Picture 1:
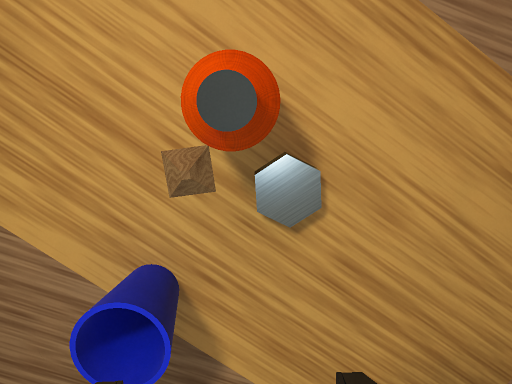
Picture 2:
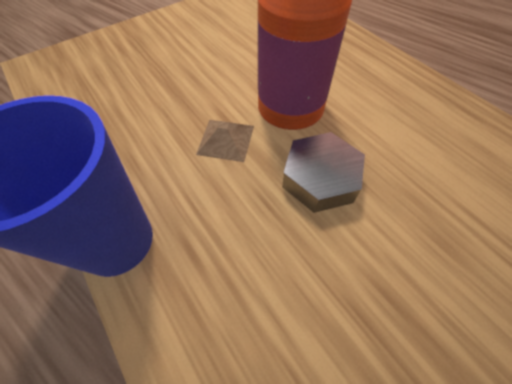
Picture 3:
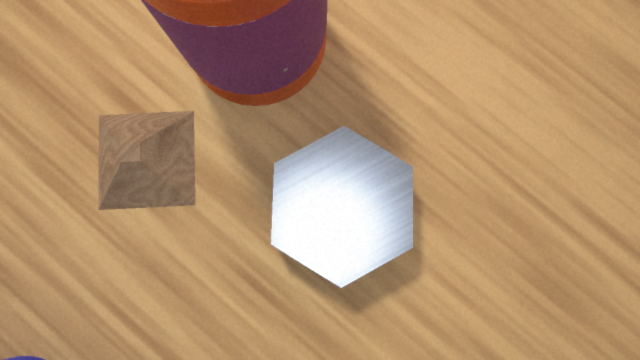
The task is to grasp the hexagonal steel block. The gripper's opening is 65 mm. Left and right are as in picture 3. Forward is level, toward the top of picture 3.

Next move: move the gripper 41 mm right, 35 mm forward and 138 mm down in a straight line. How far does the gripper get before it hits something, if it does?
All the way
